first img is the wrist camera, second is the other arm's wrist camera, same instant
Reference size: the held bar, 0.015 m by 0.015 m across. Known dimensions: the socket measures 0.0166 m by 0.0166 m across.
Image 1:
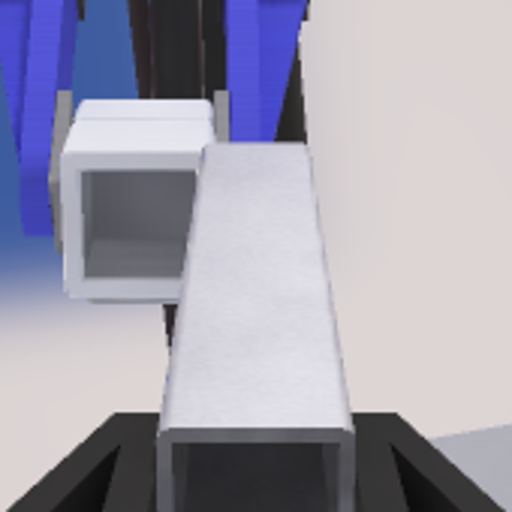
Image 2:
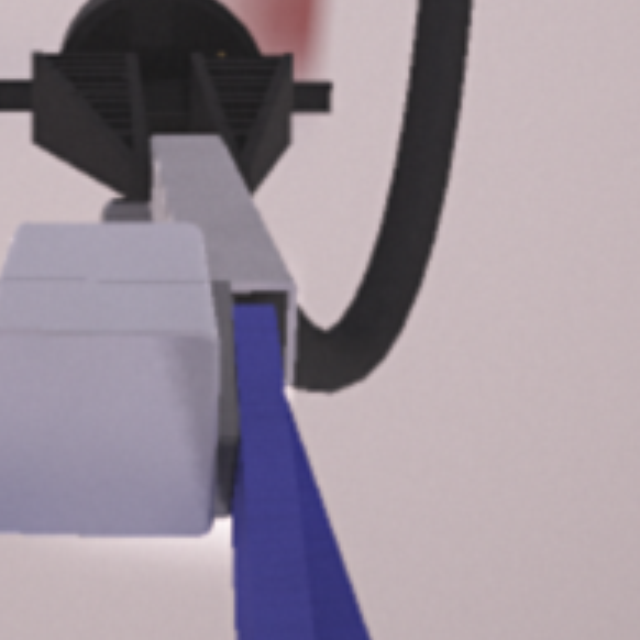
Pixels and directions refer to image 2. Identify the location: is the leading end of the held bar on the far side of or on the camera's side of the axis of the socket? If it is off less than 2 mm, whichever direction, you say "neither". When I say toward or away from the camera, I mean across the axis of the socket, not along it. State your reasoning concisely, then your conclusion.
Tip at (239, 336), socket at (108, 309)
Gap along the axis ≈ 8.8 mm
Pushed straight in, it lands at (244, 362)
Its miss has a component of 62.6 px away from the camera
Scale that way ≈ 7.44 px/mm
Offset = 62.6 / 7.44 = 8.4 mm
=> Far side
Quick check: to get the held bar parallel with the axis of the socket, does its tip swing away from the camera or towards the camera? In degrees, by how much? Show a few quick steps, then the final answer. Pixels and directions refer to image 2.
Tip at (239, 336)
50 mm back along its center line: (206, 234)
If it were straight, that would be at (216, 226)
The difference has a component of 6.4 px away from the camera
At about 5.58 px/mm, that's 6.4 / 5.58 = 1.1 mm
Its rear end leans asin(1.1 / 50) = 1° that way, so its tip points towards the camera
=> Away, 1°
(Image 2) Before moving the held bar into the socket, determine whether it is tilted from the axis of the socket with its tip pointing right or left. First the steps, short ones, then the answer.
Tip at (239, 336)
50 mm back along its center line: (206, 234)
If it were straight, that would be at (216, 226)
The difference has a component of 11.4 px left
At about 5.89 px/mm, that's 11.4 / 5.89 = 1.9 mm
Its rear end leans asin(1.9 / 50) = 2° that way, so its tip points right
=> Right
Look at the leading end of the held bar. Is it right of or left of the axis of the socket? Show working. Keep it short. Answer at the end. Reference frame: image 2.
Tip at (239, 336), socket at (108, 309)
Gap along the axis ≈ 8.8 mm
Pushed straight in, it lands at (244, 362)
Its miss has a component of 132.1 px right
Scale that way ≈ 8.16 px/mm
Offset = 132.1 / 8.16 = 16.2 mm
=> Right
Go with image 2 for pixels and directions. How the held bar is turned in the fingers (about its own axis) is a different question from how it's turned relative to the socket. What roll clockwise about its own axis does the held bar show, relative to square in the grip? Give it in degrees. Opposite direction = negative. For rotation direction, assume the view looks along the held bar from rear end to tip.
0
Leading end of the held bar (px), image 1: (256, 195)
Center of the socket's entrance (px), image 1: (138, 226)
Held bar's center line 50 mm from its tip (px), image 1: (255, 311)
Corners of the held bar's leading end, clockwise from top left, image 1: (201, 143), (310, 143), (308, 247), (202, 247)
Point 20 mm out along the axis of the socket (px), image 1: (133, 270)
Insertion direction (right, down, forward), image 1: [-0.05, -0.34, 0.94]
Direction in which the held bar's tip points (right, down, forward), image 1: [-0.01, -0.32, 0.95]
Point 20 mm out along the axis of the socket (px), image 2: (112, 258)
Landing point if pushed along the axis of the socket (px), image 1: (253, 179)
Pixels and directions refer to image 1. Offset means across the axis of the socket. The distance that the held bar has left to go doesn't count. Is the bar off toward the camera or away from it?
toward
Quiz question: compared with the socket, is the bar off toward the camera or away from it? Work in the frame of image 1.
Toward it
